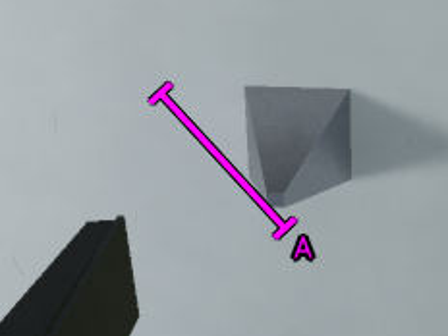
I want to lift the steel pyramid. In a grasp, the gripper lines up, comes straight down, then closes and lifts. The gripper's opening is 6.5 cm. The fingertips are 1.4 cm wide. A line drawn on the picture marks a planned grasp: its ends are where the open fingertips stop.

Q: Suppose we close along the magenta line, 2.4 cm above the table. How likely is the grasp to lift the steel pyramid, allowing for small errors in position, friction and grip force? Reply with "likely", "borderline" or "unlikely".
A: unlikely
